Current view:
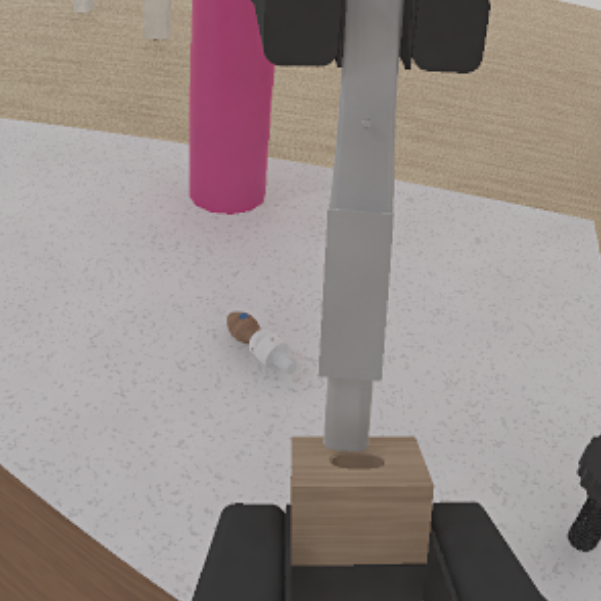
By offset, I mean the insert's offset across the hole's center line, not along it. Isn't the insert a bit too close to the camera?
No

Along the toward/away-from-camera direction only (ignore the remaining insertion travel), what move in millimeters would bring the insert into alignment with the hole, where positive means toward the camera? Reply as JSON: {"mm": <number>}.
{"mm": 4}

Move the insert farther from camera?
No

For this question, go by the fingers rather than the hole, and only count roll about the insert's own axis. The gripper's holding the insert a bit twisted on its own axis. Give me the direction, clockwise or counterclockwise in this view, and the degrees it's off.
Clockwise, 9°

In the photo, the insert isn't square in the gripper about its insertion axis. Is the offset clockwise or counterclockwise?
Clockwise

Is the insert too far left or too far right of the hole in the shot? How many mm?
Left, 2 mm

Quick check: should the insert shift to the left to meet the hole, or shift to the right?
It should shift to the right.

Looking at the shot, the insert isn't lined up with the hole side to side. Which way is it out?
Left

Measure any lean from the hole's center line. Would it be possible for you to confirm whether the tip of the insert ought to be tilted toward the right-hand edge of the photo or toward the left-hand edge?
It ought to be tilted toward the right-hand edge.

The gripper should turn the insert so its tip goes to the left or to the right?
So the tip goes to the right.
